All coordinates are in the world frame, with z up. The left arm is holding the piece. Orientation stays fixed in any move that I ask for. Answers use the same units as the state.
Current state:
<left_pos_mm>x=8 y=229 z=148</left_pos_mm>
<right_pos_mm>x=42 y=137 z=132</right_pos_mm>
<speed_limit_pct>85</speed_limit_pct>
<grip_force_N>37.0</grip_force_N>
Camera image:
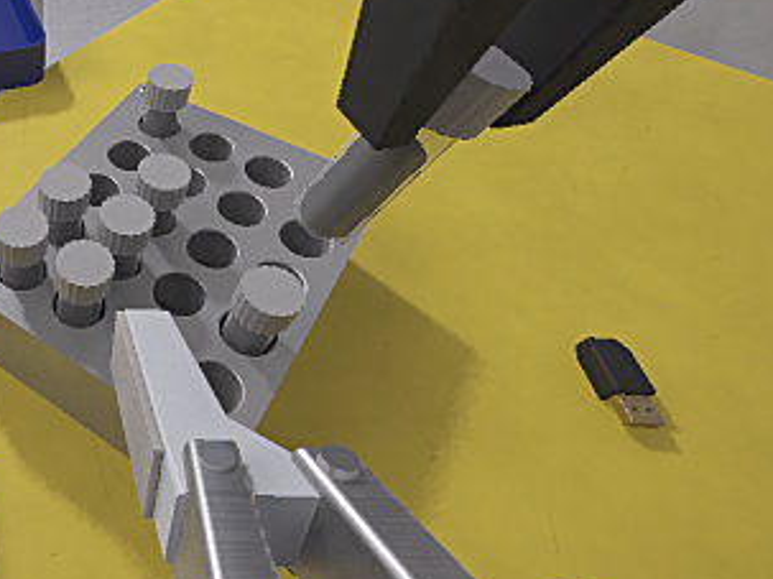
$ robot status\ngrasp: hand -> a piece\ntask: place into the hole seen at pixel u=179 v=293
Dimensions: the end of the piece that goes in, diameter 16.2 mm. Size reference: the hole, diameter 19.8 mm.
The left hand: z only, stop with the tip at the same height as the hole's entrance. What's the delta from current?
x=0 y=0 z=-69
